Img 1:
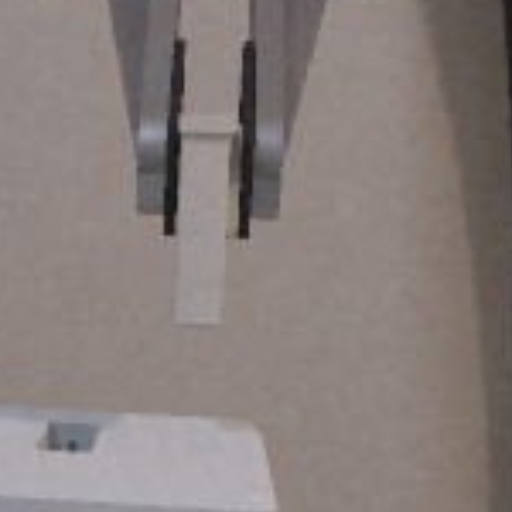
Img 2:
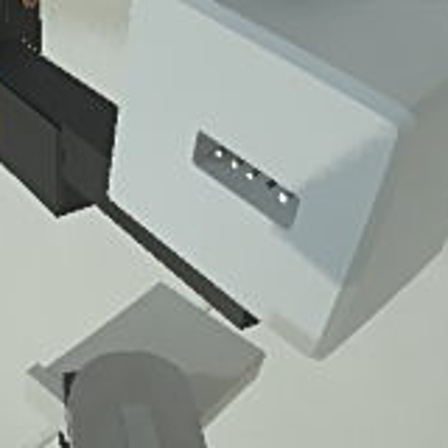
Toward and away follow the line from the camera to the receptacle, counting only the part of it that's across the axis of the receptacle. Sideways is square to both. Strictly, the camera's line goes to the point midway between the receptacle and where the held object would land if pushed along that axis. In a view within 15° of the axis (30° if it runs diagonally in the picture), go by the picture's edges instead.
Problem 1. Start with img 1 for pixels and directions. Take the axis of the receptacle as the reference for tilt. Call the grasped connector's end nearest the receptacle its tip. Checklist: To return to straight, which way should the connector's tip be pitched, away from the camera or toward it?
The tip should be pitched 6° away from the camera.
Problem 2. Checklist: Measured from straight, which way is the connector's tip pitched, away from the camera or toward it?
The tip is pitched 6° toward the camera.
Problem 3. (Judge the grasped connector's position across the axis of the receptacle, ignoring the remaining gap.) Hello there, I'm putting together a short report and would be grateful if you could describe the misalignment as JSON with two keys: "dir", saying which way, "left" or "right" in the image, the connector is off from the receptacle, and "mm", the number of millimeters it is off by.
{"dir": "right", "mm": 14.1}
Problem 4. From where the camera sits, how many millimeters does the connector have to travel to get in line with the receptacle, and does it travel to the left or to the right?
14.1 mm, to the left
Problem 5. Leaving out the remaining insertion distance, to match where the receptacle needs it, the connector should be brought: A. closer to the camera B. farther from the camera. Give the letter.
A
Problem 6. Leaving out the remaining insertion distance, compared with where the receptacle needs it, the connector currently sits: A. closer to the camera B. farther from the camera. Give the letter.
B
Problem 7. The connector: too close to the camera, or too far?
Too far
